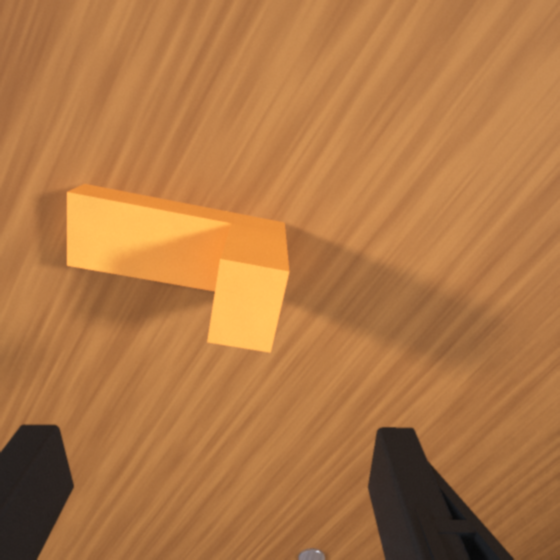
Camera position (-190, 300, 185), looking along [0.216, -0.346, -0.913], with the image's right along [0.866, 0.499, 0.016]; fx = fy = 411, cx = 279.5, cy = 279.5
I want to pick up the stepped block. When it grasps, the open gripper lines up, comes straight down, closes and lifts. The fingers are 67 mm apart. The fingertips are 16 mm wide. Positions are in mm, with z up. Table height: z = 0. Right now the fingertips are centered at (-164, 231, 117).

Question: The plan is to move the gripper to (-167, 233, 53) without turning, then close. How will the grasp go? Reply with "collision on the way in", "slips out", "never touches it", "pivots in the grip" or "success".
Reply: success
